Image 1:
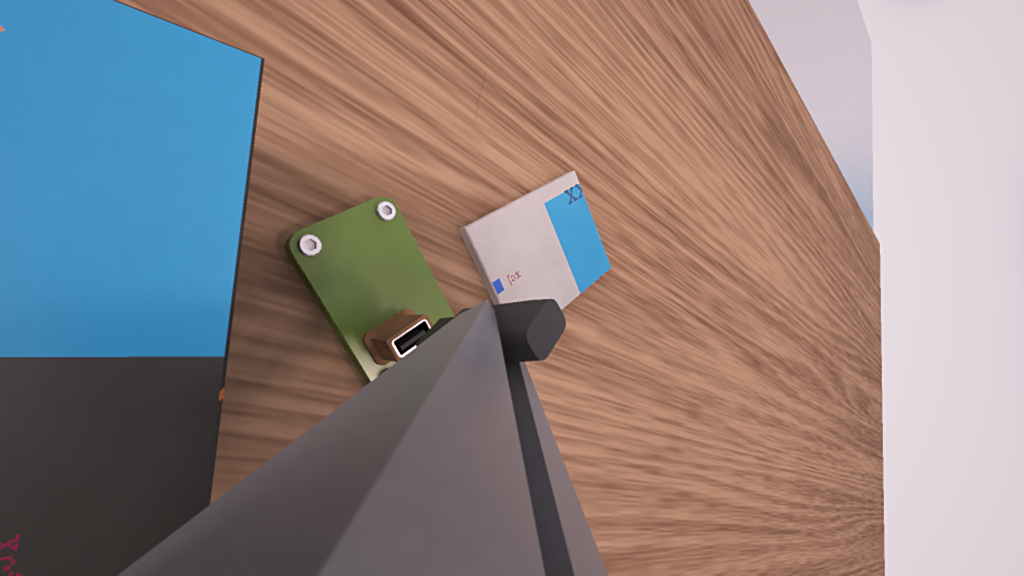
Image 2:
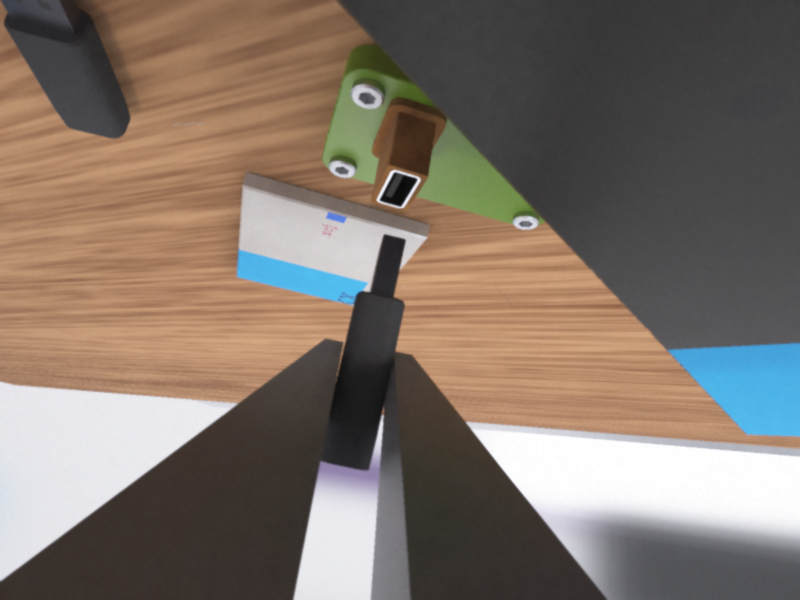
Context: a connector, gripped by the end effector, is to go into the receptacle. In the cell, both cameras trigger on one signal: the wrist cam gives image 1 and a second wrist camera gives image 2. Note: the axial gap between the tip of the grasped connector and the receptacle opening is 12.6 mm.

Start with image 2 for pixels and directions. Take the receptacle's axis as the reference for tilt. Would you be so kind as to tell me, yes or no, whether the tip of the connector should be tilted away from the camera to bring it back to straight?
Yes

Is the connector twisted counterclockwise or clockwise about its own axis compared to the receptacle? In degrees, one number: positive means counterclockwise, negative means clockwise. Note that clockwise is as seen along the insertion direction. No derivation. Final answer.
+7.6

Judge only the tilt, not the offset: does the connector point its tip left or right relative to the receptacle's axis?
Right

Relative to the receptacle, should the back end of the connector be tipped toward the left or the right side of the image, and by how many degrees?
Toward the right side, 2.5 degrees

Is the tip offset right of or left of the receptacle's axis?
Right

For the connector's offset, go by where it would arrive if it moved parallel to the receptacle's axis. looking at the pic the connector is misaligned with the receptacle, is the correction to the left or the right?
to the left

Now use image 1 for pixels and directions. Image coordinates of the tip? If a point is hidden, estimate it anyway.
[431, 336]

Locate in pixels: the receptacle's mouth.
[413, 337]

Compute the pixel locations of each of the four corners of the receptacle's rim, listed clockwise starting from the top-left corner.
[392, 342], [424, 320], [432, 333], [400, 356]

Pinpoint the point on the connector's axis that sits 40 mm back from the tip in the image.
[536, 329]

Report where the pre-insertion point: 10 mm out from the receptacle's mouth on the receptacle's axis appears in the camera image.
[428, 338]

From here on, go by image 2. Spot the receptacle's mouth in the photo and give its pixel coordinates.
[397, 190]

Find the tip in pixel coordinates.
[391, 244]

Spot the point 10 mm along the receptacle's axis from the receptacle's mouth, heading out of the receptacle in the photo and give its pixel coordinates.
[390, 232]

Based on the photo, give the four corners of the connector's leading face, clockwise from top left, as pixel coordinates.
[383, 233], [406, 238], [399, 255], [378, 250]

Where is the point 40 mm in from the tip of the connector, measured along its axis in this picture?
[347, 444]

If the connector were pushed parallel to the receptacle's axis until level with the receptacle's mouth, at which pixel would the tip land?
[401, 191]

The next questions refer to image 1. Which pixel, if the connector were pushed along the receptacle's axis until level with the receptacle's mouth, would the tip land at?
[412, 335]
